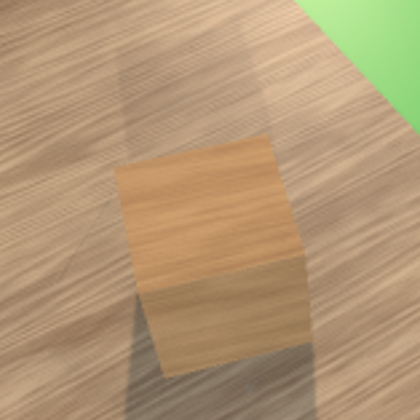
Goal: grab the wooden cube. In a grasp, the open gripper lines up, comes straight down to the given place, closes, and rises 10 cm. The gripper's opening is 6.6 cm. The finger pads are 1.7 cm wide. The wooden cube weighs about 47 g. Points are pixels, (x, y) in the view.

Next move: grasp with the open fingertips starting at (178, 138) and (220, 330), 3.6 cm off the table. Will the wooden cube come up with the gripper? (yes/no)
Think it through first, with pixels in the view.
Way in: clear.
The fingers overlap it by 0.7 cm from their tips.
Width at the pads: 4.2 cm
Once gripped, the pads press on it head-on.
Weight: about 47 g
Center of mass: (215, 256), 0.3 cm horizontally from the middle of where it's gripped
The pads can hold that.
Answer: yes
